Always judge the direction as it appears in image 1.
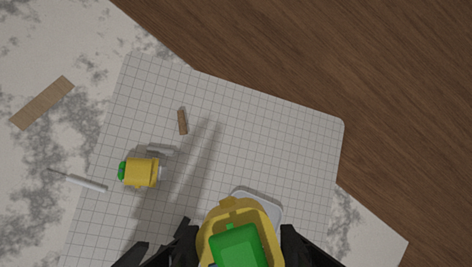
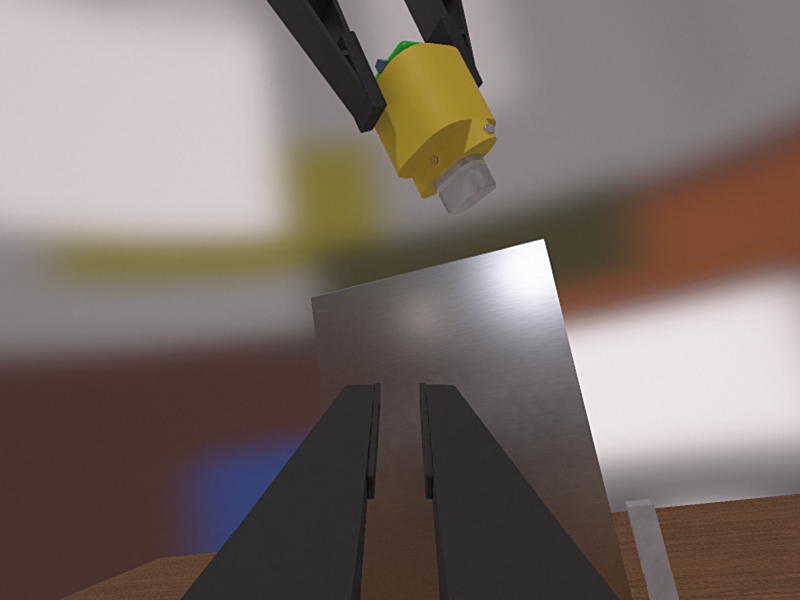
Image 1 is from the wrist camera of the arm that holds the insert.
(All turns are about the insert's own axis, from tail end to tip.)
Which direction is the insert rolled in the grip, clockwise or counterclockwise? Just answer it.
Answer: counterclockwise
